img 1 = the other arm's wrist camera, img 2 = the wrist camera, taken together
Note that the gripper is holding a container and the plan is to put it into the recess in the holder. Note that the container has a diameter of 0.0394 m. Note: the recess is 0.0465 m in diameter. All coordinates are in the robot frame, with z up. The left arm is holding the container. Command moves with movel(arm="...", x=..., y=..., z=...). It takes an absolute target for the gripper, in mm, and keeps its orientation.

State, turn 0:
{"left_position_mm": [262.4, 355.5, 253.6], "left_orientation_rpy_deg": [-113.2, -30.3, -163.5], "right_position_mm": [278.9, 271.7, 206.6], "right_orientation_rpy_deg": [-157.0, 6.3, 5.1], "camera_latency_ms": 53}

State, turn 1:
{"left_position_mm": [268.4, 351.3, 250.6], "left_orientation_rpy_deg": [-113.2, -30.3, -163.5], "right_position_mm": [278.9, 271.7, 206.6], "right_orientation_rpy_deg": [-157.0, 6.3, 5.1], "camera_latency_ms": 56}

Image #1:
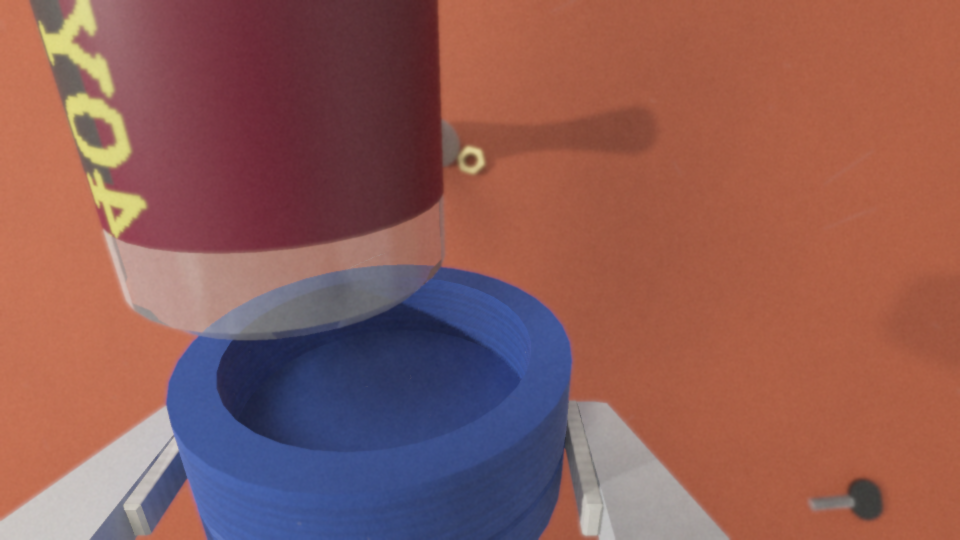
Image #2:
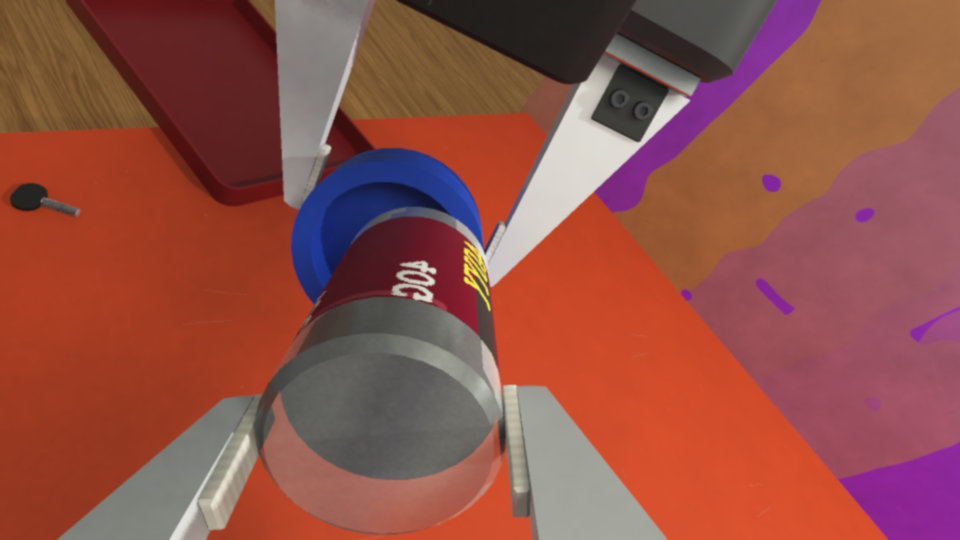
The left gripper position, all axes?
[268.4, 351.3, 250.6]
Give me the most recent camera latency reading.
56 ms
